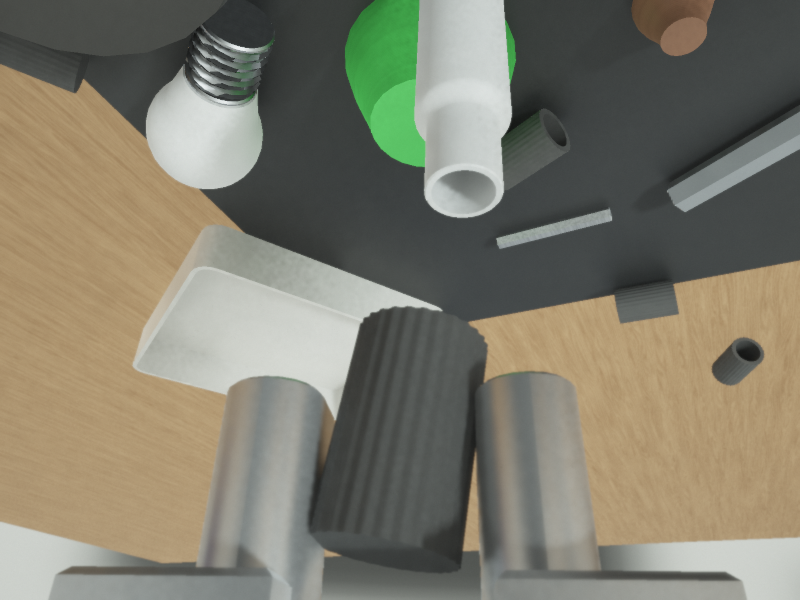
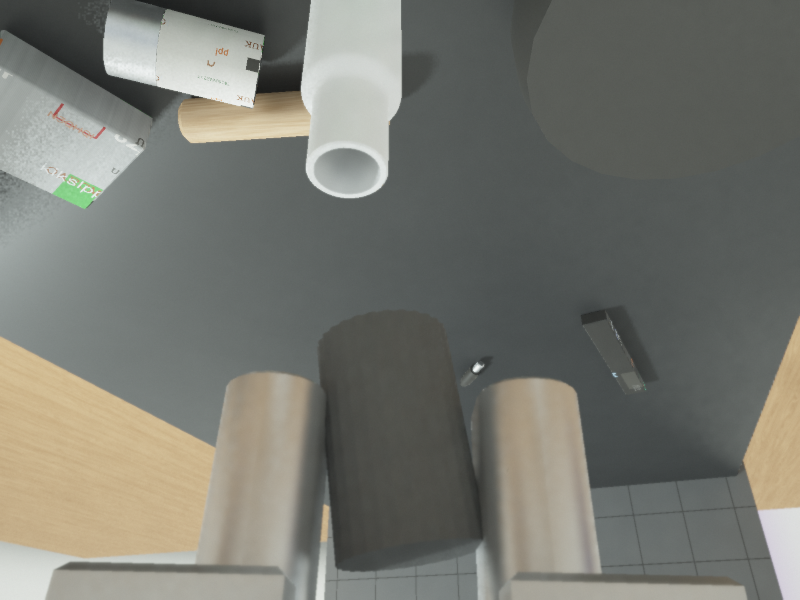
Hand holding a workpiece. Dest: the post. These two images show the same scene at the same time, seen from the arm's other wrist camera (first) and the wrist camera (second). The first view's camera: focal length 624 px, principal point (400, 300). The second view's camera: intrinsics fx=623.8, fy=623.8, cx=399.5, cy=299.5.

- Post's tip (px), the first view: (463, 193)
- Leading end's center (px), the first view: (422, 341)
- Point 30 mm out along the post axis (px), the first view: (465, 336)
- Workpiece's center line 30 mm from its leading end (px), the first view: (384, 544)
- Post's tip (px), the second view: (347, 172)
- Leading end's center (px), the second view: (382, 342)
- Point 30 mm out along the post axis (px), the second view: (338, 319)
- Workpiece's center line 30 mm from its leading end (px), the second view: (411, 546)
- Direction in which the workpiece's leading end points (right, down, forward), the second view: [-0.14, -0.85, 0.51]
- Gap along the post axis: 32 mm
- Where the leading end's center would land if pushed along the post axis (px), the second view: (384, 183)
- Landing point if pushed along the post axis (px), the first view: (427, 183)

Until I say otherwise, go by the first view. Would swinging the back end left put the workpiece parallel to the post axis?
No

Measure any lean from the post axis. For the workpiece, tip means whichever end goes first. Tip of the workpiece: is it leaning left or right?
Right.

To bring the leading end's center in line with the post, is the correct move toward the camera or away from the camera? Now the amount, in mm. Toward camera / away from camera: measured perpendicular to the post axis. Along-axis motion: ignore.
Away, 3 mm

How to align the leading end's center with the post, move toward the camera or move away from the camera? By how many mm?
Away, 3 mm

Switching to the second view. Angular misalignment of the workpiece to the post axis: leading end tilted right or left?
Left

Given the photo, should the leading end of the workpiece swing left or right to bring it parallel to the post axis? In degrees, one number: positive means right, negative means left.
8
